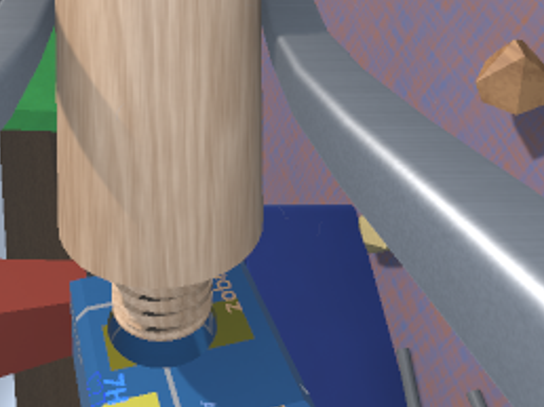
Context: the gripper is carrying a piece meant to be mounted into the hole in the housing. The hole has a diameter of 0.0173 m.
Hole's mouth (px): (162, 321)
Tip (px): (162, 304)
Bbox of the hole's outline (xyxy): [107, 281, 217, 367]
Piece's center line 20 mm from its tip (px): (160, 190)
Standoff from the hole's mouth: 3.6 mm
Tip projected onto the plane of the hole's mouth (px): (162, 323)
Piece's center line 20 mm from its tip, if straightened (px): (161, 193)

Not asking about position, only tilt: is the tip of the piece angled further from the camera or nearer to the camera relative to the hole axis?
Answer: Nearer

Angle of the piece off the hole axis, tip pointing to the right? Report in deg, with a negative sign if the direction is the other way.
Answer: 0
